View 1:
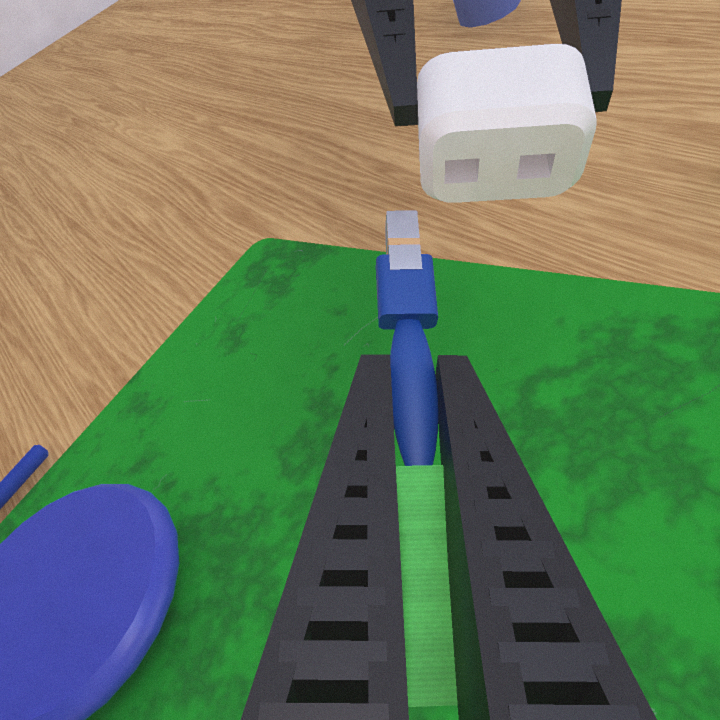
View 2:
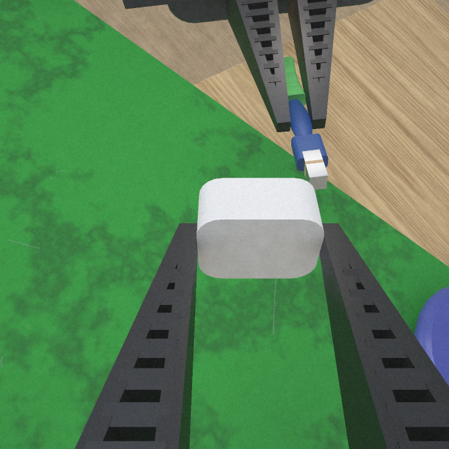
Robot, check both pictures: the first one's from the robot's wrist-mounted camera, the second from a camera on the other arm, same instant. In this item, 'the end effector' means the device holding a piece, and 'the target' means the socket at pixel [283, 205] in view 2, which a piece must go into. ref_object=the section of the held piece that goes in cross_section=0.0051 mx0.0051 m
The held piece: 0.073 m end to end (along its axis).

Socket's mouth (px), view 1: [461, 171]
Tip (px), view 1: [400, 219]
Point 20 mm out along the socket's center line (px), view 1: [469, 266]
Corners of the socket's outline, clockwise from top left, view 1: [445, 160], [479, 158], [477, 181], [444, 183]
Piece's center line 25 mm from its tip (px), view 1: [410, 349]
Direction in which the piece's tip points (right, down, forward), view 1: [-0.03, -0.89, 0.45]
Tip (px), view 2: [318, 183]
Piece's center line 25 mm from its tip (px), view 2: [303, 132]
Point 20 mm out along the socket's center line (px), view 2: [276, 159]
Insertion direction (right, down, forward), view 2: [0.00, 0.73, -0.68]
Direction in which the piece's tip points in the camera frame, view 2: [0.04, 0.73, -0.68]
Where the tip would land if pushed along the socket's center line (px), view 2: [323, 206]
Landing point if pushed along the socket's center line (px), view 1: [399, 176]

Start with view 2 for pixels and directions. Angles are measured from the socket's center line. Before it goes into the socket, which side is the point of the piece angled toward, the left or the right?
It's angled toward the right.

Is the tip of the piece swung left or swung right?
It's swung right.

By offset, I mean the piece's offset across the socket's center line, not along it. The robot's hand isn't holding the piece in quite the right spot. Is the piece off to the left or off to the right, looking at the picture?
It's off to the right.

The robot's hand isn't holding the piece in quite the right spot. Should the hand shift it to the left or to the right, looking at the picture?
It should shift it to the left.

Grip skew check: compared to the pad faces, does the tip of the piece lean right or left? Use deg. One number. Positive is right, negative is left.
2

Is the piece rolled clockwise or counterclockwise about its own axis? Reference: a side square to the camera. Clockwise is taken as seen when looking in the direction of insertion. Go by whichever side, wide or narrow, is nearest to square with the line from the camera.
Counterclockwise

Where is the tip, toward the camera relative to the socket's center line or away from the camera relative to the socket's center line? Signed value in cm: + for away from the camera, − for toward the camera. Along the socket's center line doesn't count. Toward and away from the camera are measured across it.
0.32

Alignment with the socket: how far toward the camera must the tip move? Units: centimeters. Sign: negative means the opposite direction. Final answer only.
0.32

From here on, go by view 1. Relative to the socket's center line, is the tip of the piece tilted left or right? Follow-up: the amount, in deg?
2° left

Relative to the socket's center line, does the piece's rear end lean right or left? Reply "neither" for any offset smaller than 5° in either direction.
neither
